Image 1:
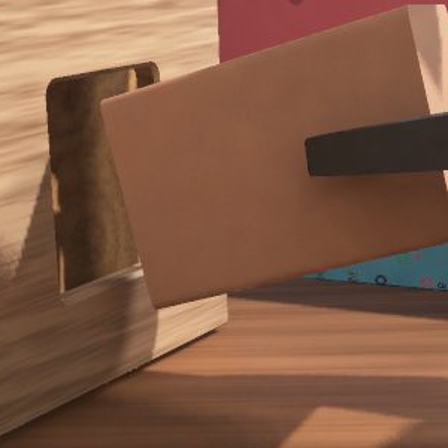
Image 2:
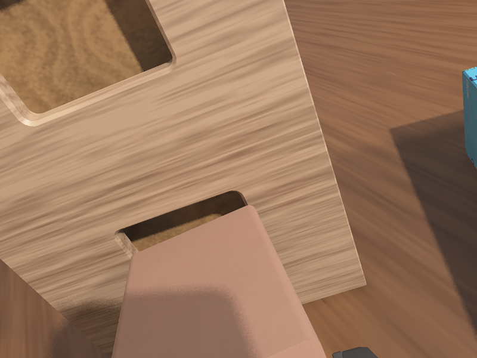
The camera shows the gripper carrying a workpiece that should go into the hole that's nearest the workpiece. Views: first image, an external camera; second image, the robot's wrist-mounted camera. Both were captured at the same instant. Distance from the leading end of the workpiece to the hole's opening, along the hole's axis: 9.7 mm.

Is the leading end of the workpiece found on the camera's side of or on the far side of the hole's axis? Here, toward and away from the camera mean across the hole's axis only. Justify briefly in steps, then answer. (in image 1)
Image 1: leading end at [162, 194], hole at [111, 179]
Image 2: leading end at [216, 281], hole at [201, 256]
Let g be the gap along the axis, d the offset away from image 1's camera, and s the offset downward in image 1
s ≈ 2.9 mm
In image 1 it looks 10.5 mm out along the axis: 0.86 g + 0.52 d = 10.5
In image 2 it looks 4.8 mm across the axis (right is positive): 0.97 d + 0.25 s = 4.8
Solving: g = 9.7 mm, d = 4.2 mm
So: Far side
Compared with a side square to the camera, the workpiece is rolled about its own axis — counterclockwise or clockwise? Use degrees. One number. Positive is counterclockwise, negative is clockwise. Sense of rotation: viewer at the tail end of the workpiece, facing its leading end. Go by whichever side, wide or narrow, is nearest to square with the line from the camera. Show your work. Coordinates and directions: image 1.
Across its leading end, its midline runs from [136, 94] to [187, 292]
Square to the camera, that would run from [137, 94] to [186, 293]
So it's rolled about 1° counterclockwise
So: 1
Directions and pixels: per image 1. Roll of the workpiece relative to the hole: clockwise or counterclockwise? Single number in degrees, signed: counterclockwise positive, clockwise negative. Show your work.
Across its leading end, its midline runs from [136, 94] to [187, 292]
Matched to the hole, that would run from [135, 94] to [188, 292]
So it's rolled about 1° clockwise
So: -1
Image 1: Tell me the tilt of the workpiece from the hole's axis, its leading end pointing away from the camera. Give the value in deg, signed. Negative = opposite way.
-8
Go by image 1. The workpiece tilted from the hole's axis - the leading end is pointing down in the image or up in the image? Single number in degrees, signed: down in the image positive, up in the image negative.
15
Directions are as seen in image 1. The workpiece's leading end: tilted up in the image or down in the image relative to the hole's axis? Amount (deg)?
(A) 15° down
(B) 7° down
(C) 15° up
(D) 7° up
A
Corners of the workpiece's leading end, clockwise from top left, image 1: [98, 100], [170, 89], [217, 276], [153, 311]
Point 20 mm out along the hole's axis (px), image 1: [198, 180]
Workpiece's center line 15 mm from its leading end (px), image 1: [231, 176]
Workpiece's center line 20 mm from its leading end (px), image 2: [224, 322]
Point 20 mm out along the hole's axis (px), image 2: [202, 305]
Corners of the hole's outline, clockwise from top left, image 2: [113, 234], [237, 190], [278, 275], [173, 308]
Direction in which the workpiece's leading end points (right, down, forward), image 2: [-0.16, -0.32, 0.93]
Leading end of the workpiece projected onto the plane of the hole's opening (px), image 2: [215, 259]
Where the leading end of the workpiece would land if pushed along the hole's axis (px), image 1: [121, 194]
